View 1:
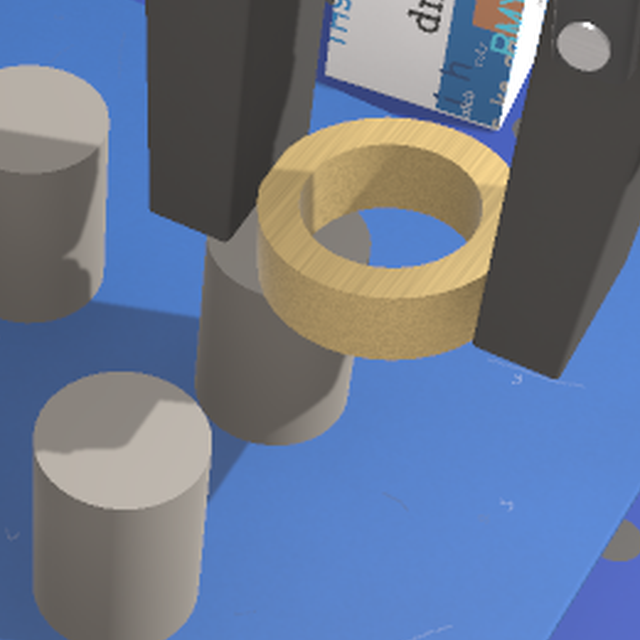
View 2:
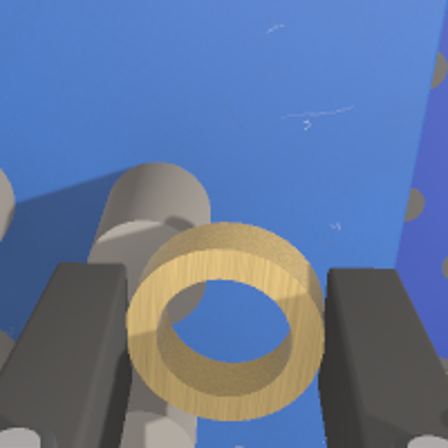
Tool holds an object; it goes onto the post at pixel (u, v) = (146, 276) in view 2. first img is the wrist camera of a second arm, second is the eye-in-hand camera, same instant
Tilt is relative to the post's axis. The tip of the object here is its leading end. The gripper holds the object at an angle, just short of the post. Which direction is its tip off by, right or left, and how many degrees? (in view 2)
Right, 5.2 degrees

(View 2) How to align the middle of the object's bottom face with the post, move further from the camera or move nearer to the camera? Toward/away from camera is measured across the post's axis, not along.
Nearer

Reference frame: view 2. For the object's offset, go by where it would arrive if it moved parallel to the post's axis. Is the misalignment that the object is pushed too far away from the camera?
Yes
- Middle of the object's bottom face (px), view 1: (387, 268)
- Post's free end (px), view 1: (289, 238)
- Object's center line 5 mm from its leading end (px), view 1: (389, 233)
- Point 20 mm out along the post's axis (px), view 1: (305, 100)
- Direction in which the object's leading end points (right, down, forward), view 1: [0.03, 0.69, 0.72]
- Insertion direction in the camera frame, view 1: [-0.06, 0.66, 0.75]
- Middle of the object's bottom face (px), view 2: (230, 308)
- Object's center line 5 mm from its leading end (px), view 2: (226, 325)
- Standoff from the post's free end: 4.4 mm
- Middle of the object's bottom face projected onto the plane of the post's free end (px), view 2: (230, 294)
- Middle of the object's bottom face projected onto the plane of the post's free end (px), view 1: (383, 297)
